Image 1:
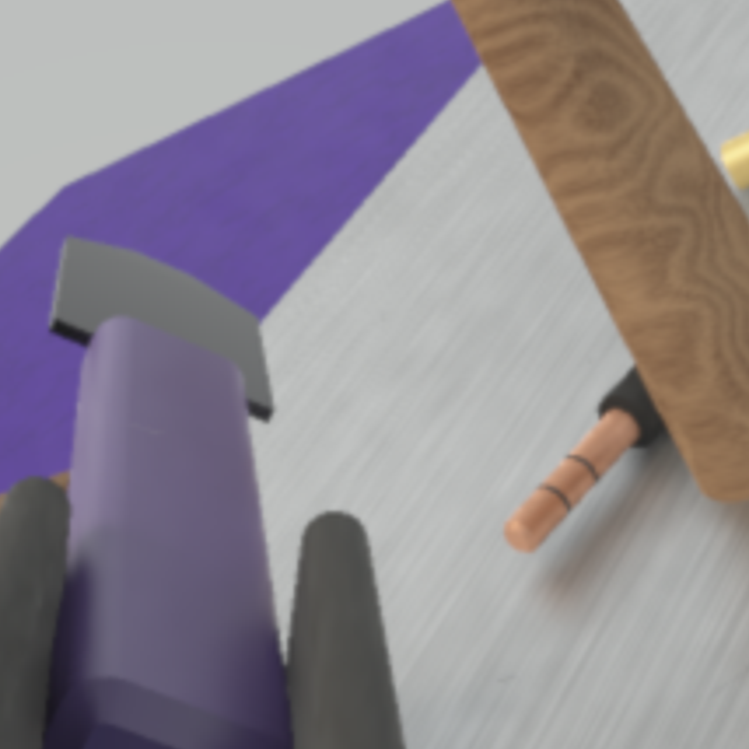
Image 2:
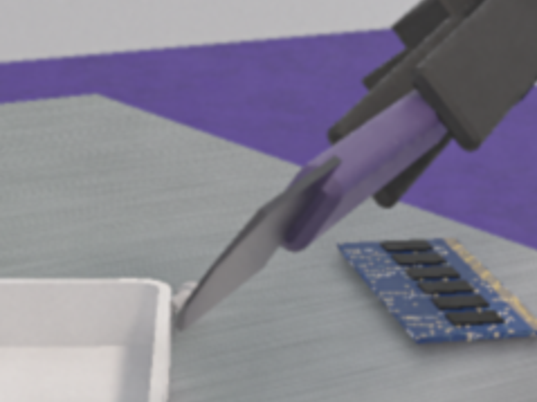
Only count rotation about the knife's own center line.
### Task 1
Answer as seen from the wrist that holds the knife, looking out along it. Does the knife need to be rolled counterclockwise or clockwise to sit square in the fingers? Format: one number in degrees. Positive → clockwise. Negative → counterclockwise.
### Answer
-17.5

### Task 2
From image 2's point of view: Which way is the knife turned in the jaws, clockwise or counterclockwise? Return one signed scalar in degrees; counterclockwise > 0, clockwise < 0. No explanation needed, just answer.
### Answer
17.5

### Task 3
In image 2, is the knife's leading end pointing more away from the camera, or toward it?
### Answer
toward

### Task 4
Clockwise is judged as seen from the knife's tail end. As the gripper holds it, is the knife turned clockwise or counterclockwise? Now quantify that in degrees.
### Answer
clockwise, 17.5°

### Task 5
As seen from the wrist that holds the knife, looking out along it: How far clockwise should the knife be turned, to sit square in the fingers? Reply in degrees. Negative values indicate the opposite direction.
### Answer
-17.5
